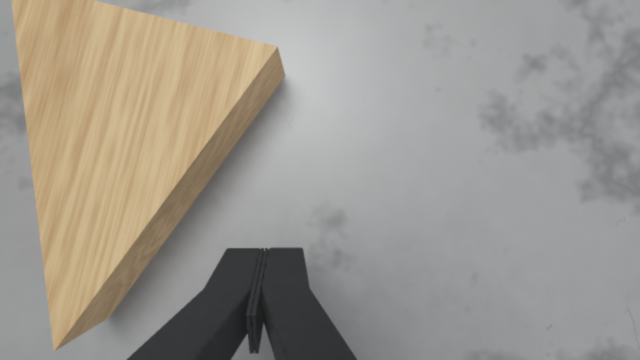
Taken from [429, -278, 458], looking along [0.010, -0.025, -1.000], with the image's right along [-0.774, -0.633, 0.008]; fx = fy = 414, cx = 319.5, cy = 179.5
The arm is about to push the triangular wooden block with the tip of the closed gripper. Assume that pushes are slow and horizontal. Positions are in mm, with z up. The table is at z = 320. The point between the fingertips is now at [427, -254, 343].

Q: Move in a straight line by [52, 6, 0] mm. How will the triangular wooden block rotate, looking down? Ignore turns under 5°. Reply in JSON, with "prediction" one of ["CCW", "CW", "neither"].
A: {"prediction": "CW"}

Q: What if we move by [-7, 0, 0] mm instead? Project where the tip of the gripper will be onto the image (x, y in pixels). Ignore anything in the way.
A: [284, 280]

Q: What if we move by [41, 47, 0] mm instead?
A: [39, 303]

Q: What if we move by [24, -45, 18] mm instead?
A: [299, 67]
